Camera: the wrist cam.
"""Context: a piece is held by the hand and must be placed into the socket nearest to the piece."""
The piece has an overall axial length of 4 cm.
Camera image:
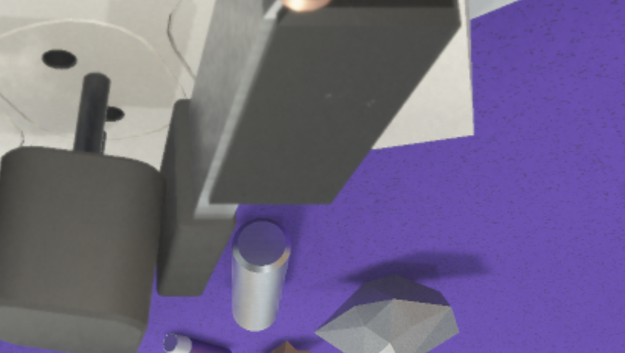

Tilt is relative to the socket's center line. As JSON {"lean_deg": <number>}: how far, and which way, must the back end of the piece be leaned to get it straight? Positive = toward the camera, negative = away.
{"lean_deg": 2.5}

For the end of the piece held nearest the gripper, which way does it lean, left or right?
left

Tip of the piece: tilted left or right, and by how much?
Right by 4.1°

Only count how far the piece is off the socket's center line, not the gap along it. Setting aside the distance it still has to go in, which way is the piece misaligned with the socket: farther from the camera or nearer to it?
Nearer

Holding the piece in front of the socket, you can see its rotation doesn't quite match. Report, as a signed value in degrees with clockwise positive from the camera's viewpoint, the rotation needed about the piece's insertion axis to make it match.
-27.3 degrees

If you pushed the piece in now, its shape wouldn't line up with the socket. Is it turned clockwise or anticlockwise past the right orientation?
It's turned clockwise past it.

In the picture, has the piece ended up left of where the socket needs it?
No

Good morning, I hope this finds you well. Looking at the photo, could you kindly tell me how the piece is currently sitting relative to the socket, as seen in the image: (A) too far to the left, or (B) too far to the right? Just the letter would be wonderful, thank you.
B

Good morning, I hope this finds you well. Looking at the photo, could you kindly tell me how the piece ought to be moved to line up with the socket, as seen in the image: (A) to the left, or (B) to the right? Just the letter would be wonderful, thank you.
A
